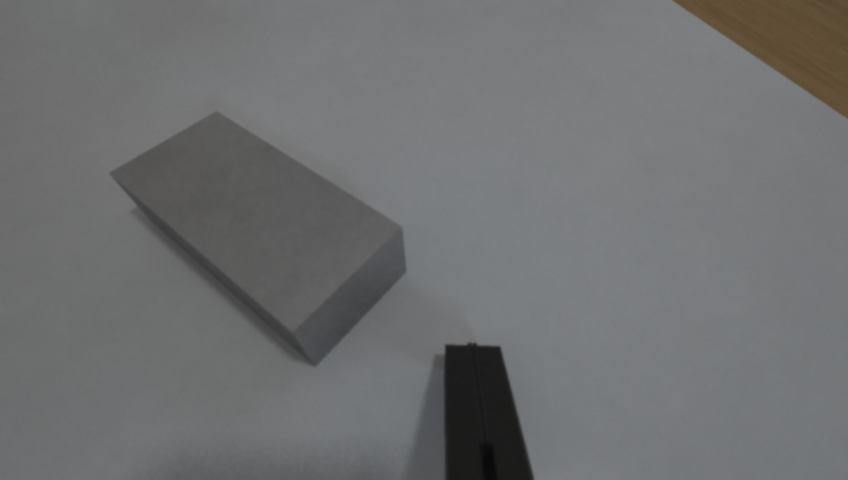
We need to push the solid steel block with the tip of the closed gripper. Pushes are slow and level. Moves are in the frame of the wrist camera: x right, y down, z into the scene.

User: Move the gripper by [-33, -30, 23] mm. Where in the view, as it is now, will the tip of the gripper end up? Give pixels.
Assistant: [370, 253]

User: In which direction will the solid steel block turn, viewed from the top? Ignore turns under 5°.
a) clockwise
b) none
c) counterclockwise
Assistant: c
